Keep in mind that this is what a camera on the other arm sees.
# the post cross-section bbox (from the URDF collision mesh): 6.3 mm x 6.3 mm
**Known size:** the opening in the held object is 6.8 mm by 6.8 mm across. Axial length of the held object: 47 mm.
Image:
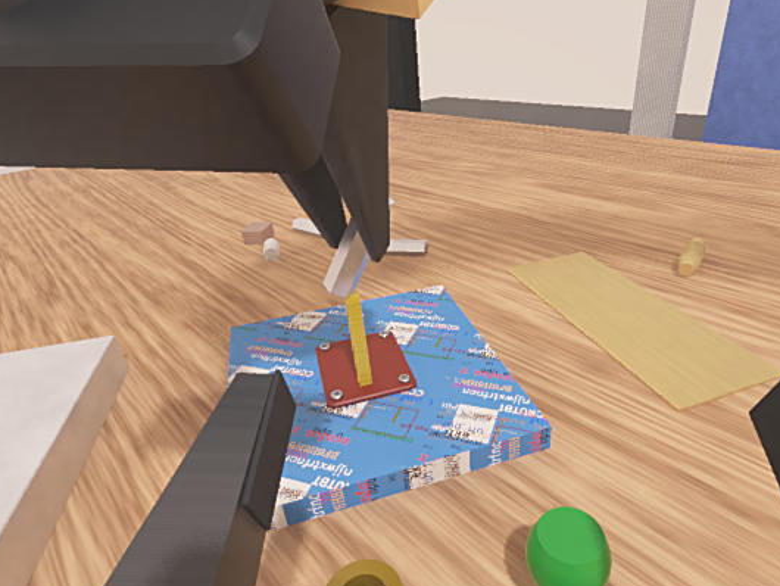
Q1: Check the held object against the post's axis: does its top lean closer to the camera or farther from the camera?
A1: closer
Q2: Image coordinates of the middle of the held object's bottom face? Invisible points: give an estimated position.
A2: (337, 288)
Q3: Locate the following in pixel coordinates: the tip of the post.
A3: (351, 295)
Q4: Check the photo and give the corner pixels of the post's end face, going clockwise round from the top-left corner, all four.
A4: (343, 293), (357, 290), (359, 296), (345, 299)
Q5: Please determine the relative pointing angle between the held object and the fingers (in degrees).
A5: 42
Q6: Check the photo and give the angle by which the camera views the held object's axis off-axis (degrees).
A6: 61
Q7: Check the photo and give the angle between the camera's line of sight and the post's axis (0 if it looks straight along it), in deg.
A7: 63
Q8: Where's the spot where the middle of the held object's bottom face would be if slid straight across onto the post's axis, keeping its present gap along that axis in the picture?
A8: (350, 288)
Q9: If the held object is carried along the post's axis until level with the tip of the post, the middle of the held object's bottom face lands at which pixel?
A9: (339, 295)
